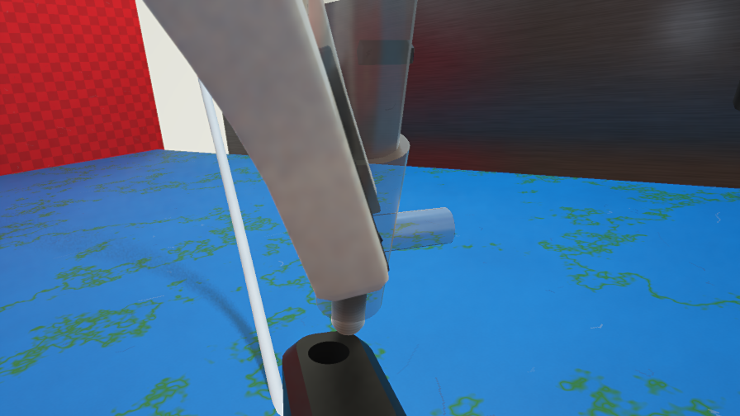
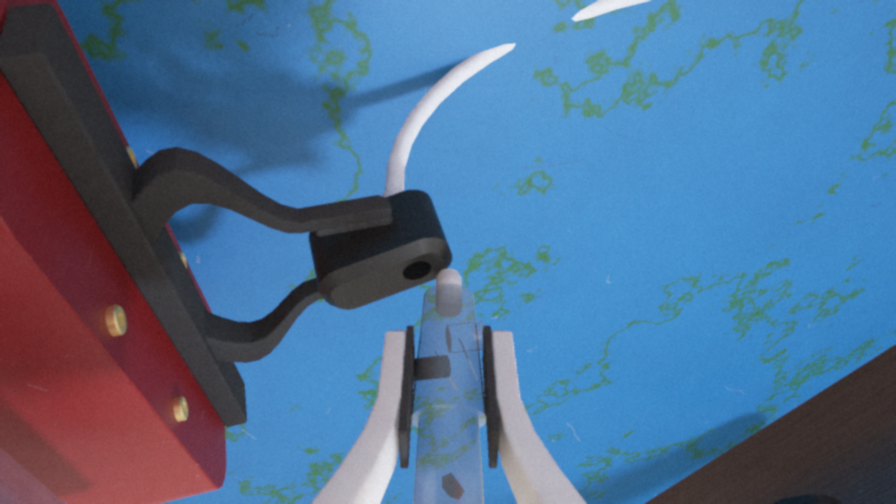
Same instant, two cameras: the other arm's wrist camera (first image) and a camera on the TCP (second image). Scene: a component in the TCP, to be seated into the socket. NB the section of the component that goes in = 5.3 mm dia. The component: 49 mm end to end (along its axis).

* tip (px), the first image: (347, 325)
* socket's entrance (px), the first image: (328, 352)
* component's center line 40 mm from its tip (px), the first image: (358, 75)
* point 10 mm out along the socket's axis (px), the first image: (328, 289)
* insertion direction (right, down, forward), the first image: [-0.02, 0.97, 0.25]
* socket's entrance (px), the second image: (417, 270)
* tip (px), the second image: (448, 274)
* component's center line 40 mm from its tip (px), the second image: (448, 466)
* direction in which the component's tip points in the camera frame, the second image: [0.00, -0.80, 0.61]
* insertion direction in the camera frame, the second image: [-0.28, -0.75, 0.60]
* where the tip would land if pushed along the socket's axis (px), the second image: (447, 271)
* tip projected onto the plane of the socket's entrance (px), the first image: (347, 329)

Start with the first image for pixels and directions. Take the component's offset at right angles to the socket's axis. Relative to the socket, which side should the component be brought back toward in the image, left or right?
Left

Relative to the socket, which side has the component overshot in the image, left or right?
Right

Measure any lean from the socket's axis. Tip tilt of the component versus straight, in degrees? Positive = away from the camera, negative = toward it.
+16.2°

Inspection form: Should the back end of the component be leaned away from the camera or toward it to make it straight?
The back end should be leaned 16.2° away from the camera.

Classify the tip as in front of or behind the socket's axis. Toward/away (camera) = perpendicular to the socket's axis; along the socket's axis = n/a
behind

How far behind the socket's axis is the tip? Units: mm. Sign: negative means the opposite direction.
6.5

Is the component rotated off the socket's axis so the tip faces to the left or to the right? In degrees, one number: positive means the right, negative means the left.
-1.1
